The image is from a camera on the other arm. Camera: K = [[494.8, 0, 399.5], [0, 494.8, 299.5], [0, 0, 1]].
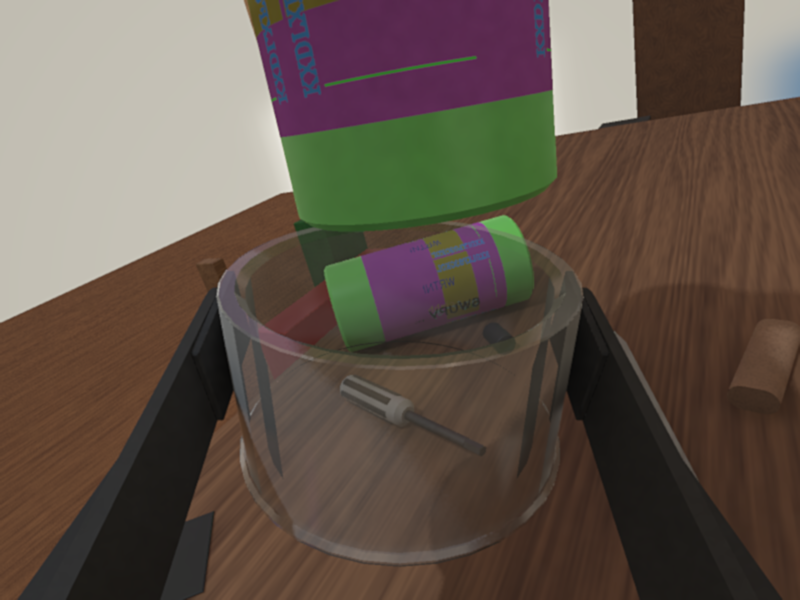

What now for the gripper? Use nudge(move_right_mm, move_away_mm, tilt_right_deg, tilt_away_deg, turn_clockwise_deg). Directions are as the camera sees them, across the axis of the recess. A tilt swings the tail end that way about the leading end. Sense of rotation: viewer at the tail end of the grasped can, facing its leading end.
nudge(-6.2, -19.2, 9, -5, 0)
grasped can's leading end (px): (425, 198)
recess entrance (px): (399, 269)
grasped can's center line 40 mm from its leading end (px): (401, 27)
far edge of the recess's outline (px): (403, 223)
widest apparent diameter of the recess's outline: 310 px
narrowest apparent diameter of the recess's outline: 125 px
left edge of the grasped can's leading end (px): (311, 216)
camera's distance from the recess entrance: 11.7 cm
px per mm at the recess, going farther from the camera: 1.6
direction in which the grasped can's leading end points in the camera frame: [0.16, 0.92, 0.36]
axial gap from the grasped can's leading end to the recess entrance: 12 mm
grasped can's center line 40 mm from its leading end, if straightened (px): (429, 22)
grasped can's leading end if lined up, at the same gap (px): (399, 220)
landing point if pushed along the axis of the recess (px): (424, 242)
